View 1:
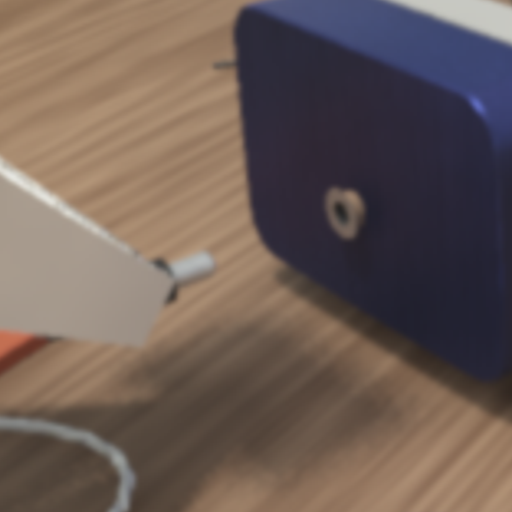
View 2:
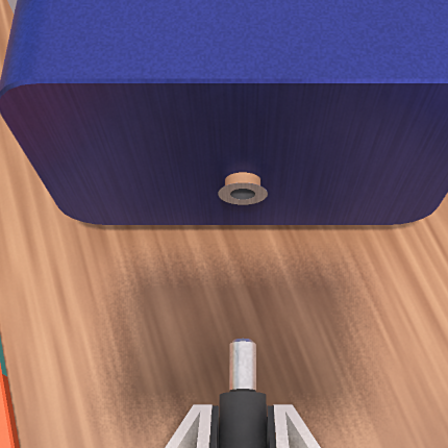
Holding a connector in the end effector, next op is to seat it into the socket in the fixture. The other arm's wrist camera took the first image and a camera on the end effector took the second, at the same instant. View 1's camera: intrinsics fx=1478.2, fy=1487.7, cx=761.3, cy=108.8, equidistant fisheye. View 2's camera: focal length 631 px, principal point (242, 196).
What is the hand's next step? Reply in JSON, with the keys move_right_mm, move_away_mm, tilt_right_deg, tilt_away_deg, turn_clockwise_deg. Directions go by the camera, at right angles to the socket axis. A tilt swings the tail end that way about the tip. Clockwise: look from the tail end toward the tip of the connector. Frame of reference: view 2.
{"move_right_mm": 0.0, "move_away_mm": 0.0, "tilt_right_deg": 0, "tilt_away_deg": 0, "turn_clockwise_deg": 0}
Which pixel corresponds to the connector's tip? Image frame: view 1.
(211, 262)
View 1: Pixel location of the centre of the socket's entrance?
(341, 213)
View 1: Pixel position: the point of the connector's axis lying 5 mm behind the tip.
(190, 270)
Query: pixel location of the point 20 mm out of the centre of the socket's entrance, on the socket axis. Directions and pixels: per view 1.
(266, 241)
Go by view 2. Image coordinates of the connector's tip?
(242, 340)
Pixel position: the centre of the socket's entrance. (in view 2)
(242, 193)
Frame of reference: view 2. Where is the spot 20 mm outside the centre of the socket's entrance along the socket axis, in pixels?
(242, 275)
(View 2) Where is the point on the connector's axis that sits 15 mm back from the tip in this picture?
(242, 415)
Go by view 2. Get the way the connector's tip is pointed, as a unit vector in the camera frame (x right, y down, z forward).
[0.00, -0.90, 0.44]
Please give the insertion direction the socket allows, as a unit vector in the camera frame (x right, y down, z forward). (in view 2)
[0.00, -0.90, 0.44]
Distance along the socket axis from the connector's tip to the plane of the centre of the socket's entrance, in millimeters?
34.2 mm
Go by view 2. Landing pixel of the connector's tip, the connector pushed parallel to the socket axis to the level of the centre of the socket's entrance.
(242, 194)
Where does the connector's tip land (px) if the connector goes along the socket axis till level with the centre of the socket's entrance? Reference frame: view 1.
(341, 213)
